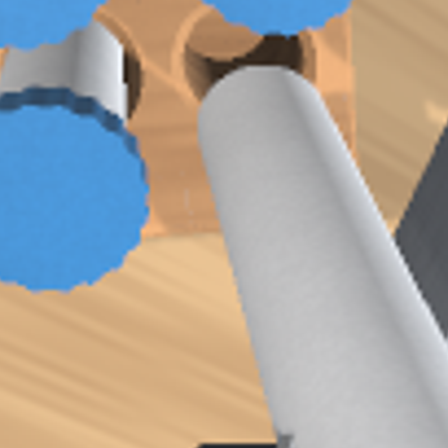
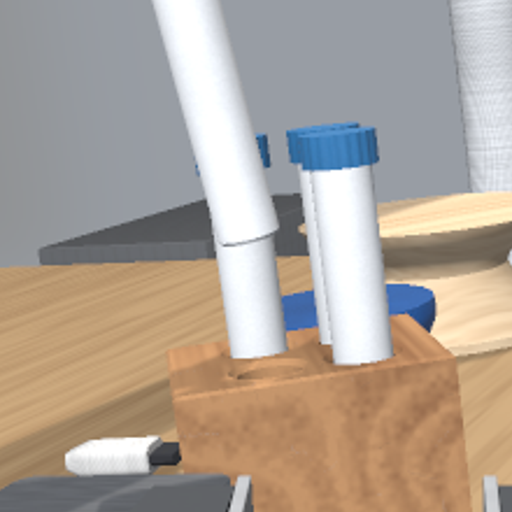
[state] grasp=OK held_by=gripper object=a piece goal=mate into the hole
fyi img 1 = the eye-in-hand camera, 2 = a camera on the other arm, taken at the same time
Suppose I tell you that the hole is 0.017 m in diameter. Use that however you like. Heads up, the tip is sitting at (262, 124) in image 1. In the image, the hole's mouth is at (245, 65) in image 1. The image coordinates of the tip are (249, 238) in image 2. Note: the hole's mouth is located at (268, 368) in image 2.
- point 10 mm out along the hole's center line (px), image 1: (252, 80)
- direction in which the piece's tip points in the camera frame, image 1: [-0.30, -0.50, 0.81]
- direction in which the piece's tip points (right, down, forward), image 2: [0.22, 0.93, 0.29]
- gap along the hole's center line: 32.8 mm
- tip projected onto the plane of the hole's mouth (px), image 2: (267, 367)
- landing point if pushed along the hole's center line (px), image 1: (237, 65)

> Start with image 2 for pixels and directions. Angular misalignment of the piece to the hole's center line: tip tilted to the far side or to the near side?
far side

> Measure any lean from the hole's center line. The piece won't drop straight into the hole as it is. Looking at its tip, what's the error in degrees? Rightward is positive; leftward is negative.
+7°

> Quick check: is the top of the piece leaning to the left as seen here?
Yes.

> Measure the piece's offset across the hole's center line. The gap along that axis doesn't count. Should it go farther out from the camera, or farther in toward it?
Farther in toward the camera, 1.1 mm.

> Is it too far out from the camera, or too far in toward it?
Too far out from the camera, 1.1 mm.
